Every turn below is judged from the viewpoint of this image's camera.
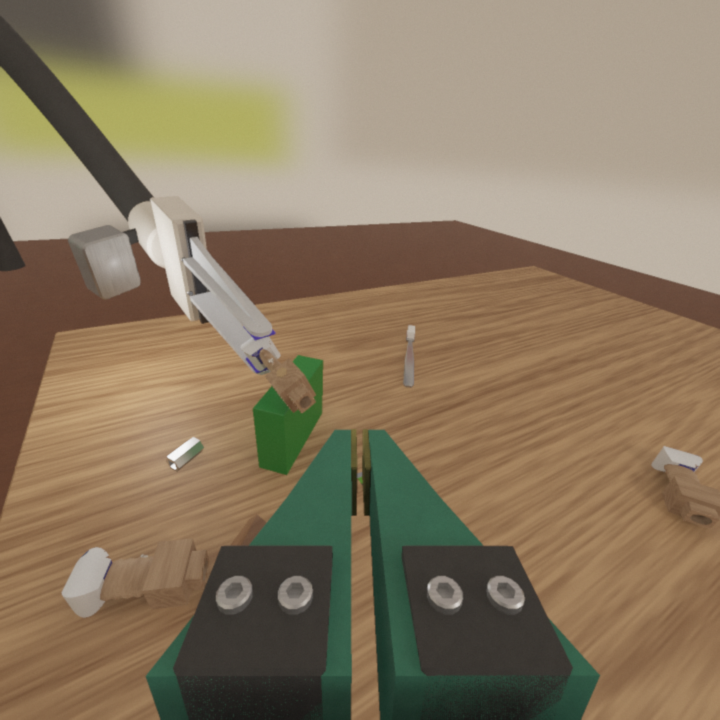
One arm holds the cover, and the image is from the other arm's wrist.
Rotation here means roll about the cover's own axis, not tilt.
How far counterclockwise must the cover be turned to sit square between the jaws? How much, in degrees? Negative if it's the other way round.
-24
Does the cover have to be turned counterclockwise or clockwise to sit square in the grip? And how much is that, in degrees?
clockwise, 24°
